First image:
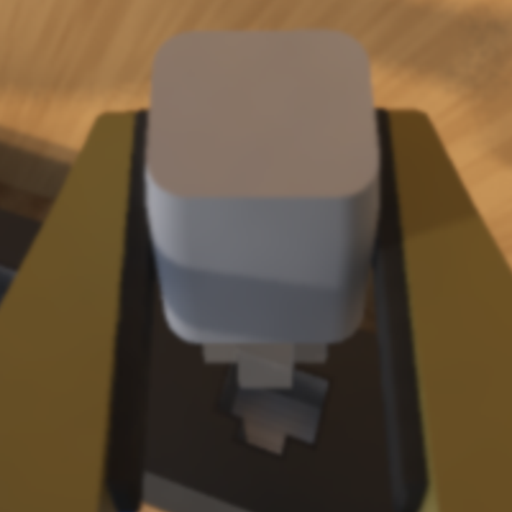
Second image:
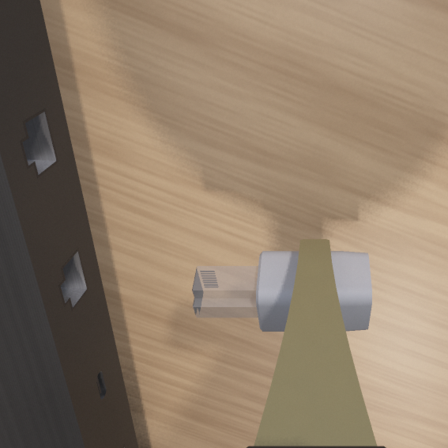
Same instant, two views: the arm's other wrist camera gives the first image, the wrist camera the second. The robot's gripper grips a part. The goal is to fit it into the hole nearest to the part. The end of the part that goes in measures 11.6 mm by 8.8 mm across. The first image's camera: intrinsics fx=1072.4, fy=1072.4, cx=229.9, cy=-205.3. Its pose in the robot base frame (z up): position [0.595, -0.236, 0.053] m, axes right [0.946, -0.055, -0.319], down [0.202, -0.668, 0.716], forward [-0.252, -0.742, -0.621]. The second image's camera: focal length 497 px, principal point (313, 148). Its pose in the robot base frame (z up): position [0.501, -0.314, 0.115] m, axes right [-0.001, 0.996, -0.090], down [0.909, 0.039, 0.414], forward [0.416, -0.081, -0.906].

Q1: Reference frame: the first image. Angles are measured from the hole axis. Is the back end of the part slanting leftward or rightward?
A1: It slants rightward.
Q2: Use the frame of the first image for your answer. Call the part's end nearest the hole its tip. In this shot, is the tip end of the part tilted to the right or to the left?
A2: It's tilted to the left.
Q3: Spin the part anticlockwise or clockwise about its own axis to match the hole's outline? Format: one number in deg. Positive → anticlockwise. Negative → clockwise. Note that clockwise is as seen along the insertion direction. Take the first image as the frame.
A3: -18
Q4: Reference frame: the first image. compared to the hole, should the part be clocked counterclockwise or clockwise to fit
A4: clockwise
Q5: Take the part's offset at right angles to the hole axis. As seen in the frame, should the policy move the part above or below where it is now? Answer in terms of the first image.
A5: Above
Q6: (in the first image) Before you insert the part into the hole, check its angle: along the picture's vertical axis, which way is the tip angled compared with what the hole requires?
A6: Down
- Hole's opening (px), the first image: (273, 394)
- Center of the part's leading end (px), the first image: (264, 327)
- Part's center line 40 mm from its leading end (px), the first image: (261, 114)
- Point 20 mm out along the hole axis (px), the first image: (268, 347)
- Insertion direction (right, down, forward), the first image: [0.05, 0.67, 0.74]
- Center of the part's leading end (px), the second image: (198, 291)
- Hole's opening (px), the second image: (75, 279)
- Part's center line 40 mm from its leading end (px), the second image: (364, 291)
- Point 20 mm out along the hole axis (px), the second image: (153, 284)
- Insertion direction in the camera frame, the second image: [-1.00, -0.04, 0.08]
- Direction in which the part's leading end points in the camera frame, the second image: [-1.00, 0.00, 0.00]
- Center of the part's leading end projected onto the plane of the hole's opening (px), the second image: (73, 283)
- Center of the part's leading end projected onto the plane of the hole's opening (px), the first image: (272, 406)
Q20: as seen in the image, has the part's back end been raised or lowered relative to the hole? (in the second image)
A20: it's been raised.
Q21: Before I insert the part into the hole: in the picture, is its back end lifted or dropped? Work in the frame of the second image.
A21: Lifted
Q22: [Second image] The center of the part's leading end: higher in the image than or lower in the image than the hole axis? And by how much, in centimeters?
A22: Lower, 0.10 cm
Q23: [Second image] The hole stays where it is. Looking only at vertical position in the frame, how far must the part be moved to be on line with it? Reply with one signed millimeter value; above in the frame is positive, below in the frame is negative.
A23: +1.0 mm
